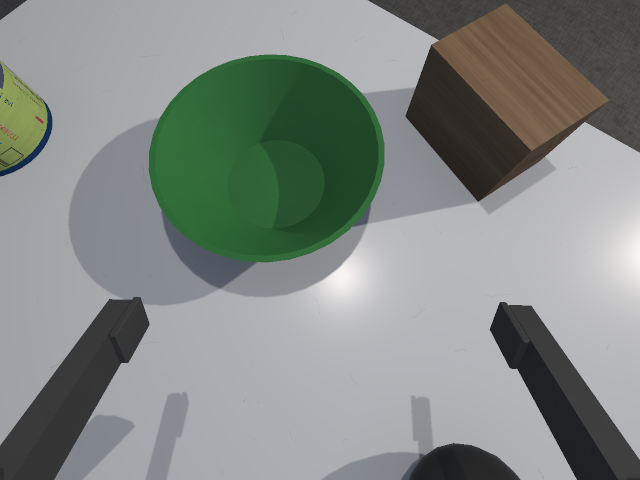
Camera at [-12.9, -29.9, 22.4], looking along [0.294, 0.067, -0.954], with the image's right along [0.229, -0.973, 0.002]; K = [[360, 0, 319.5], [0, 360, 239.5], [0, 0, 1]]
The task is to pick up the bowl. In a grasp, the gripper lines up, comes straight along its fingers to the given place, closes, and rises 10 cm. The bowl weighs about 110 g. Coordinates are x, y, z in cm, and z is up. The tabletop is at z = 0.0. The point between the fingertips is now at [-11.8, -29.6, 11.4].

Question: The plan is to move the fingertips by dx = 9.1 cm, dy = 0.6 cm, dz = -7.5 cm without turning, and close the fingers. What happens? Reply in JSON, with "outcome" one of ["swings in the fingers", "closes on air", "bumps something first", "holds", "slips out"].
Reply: {"outcome": "swings in the fingers"}

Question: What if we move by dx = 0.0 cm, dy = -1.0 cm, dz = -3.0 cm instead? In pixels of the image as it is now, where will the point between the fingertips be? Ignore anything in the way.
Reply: [345, 327]

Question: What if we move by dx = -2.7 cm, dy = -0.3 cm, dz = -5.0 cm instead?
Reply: [310, 393]

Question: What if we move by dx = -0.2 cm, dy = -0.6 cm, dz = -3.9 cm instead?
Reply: [333, 332]

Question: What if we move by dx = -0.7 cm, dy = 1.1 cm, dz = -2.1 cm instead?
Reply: [284, 332]
